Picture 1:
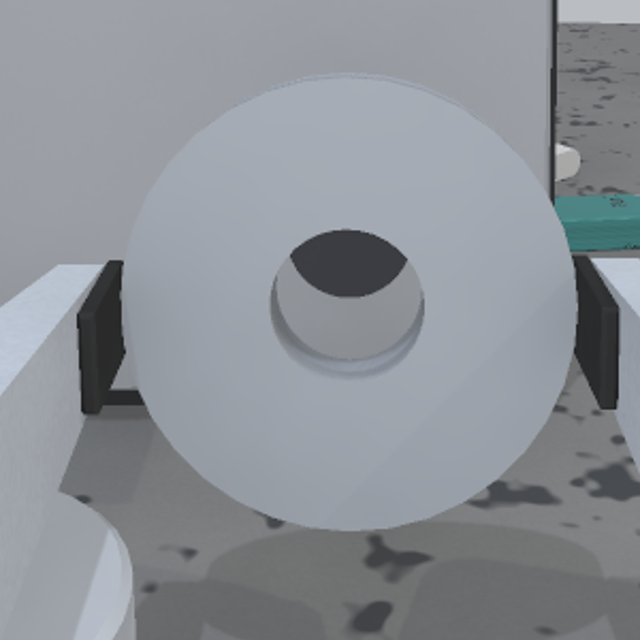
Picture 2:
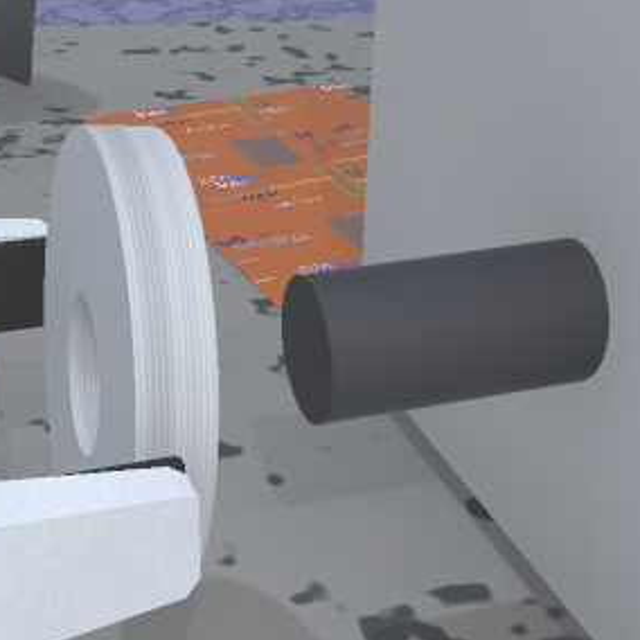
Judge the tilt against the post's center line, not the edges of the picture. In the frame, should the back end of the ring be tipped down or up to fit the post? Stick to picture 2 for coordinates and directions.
down
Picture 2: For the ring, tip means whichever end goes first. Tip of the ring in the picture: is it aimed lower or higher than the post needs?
lower
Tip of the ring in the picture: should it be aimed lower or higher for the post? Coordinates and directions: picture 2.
higher
